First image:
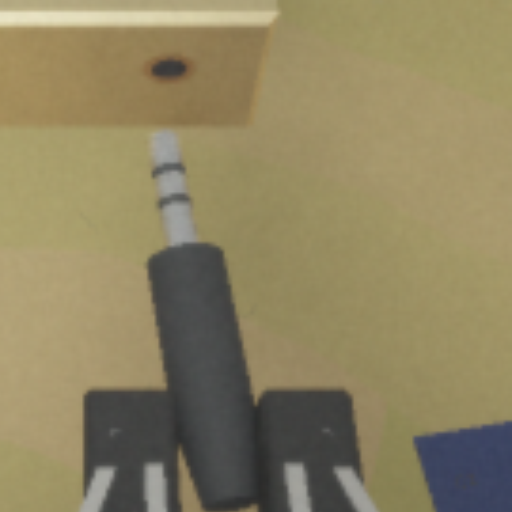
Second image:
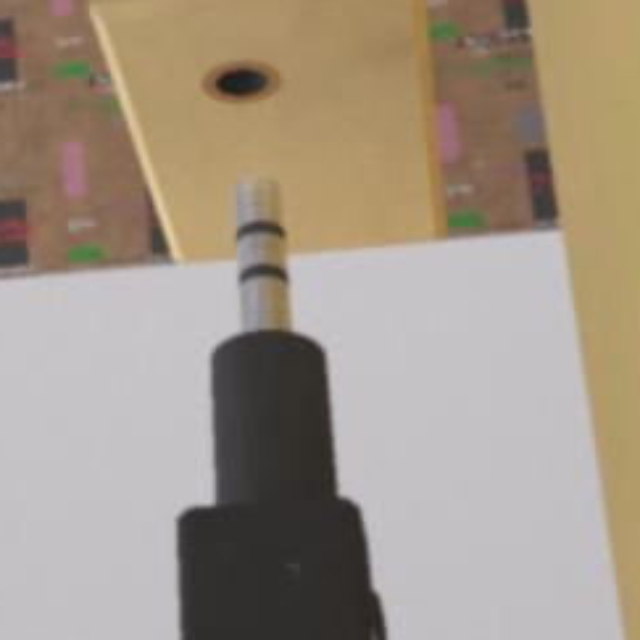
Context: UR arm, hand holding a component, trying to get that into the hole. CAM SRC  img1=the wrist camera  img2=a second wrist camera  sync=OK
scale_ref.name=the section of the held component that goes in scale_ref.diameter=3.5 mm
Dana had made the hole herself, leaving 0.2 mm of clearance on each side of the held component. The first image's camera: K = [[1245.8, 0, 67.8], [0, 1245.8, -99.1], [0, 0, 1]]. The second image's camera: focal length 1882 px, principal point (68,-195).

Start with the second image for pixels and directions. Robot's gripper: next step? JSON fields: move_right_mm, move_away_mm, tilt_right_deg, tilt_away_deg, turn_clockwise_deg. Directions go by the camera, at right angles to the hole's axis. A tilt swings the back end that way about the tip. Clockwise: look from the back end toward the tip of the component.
{"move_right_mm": -0.6, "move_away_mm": -1.1, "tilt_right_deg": 0, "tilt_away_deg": 7, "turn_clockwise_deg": 0}
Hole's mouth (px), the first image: (169,68)
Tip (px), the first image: (161,135)
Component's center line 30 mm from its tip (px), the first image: (215,425)
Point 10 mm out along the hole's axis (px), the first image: (174,150)
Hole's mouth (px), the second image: (241,82)
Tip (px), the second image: (257,184)
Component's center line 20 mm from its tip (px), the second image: (273,443)
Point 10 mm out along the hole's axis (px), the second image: (249,203)
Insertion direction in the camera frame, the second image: [0.00, -0.77, 0.64]
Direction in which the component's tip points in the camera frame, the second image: [0.02, -0.69, 0.72]
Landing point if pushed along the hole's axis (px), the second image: (250,89)
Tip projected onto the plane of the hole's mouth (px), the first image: (158,71)
